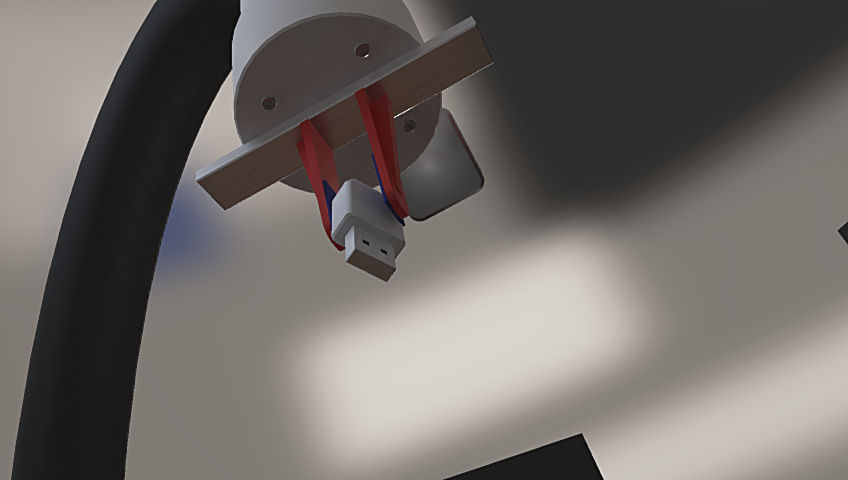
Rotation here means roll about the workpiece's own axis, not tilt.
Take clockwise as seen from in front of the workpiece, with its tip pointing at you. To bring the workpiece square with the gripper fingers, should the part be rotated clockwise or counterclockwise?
Clockwise
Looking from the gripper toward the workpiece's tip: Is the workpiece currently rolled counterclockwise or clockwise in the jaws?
Clockwise
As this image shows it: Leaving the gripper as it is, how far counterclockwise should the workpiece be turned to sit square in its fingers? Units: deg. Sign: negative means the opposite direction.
-28
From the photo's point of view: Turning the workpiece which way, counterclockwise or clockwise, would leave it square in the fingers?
Clockwise
